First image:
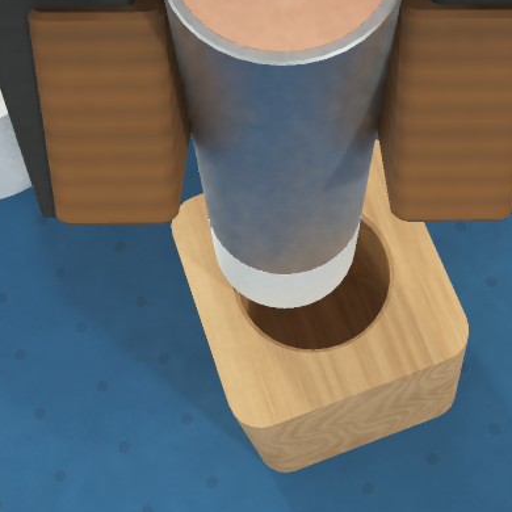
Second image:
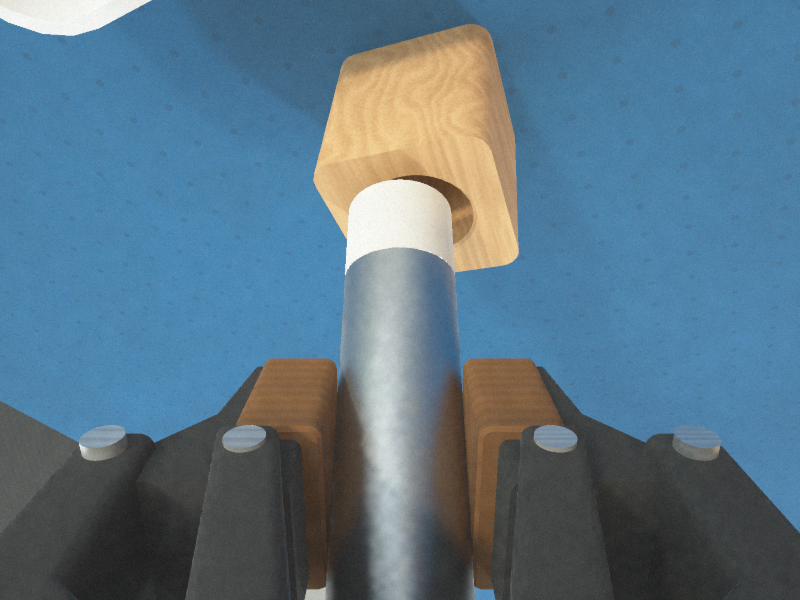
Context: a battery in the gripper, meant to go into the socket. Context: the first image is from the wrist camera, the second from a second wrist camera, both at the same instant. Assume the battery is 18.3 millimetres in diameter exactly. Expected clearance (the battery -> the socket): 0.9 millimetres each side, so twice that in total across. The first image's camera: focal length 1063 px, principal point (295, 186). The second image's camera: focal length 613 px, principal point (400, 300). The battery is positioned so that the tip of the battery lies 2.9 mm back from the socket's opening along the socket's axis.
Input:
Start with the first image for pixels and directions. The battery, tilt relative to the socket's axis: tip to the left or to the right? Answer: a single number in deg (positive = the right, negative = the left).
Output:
-5
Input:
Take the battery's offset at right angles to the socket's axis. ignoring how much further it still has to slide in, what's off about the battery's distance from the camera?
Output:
it's too far
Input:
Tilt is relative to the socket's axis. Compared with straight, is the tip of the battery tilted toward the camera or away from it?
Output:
The tip is tilted 4° away from the camera.
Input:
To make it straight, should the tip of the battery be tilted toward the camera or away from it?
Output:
The tip should be tilted 4° toward the camera.
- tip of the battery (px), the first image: (285, 240)
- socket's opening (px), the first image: (313, 273)
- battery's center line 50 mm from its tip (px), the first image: (283, 52)
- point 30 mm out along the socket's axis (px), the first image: (293, 177)
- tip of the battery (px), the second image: (400, 214)
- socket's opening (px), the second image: (419, 218)
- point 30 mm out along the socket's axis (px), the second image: (405, 356)
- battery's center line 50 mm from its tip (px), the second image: (400, 496)
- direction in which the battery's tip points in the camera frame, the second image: [0.00, -0.83, 0.55]
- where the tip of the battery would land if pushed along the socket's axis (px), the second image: (401, 203)
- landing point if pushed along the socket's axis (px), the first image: (287, 248)
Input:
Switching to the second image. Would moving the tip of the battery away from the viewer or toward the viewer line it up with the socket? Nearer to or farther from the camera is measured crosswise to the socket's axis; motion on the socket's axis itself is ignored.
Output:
away
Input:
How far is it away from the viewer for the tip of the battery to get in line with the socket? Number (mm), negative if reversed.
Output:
3
